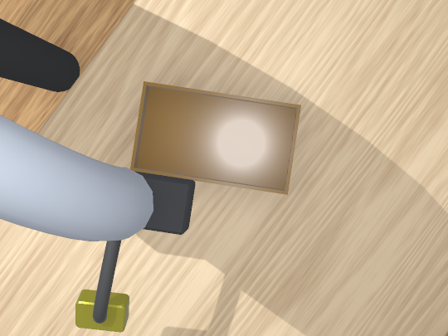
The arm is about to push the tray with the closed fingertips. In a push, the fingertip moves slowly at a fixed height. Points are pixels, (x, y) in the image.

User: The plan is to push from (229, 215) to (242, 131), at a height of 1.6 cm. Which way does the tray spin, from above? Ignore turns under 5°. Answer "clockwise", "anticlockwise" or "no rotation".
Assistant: anticlockwise
